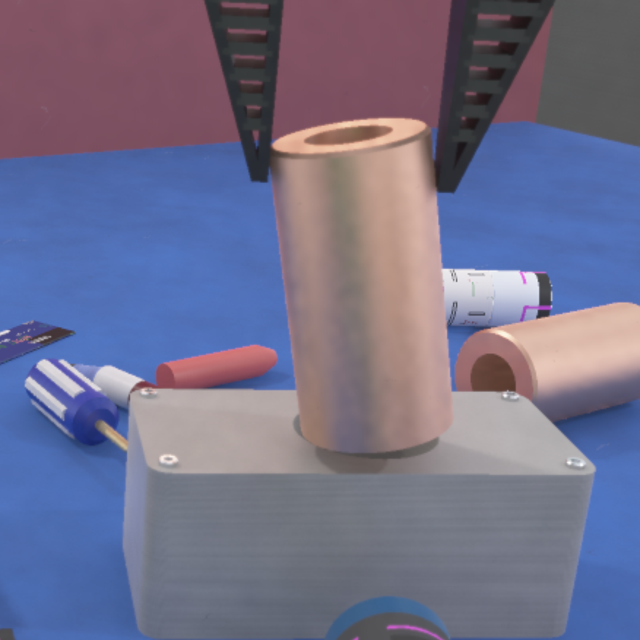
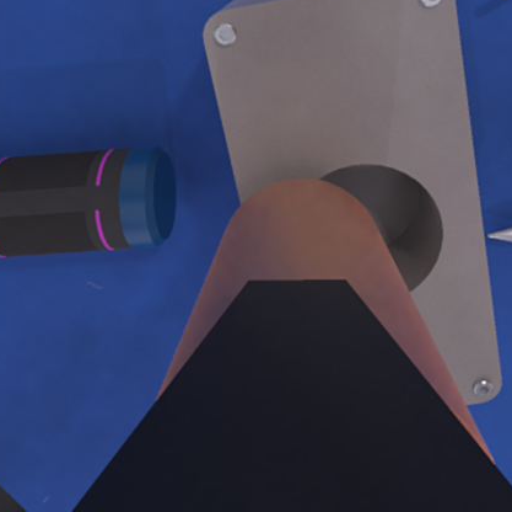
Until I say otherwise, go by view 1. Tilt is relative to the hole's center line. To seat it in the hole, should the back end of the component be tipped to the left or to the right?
right
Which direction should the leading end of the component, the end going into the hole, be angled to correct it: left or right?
left
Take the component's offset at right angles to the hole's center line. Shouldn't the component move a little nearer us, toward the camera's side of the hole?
No
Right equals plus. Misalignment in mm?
3 mm
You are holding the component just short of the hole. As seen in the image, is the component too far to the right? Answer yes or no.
Yes
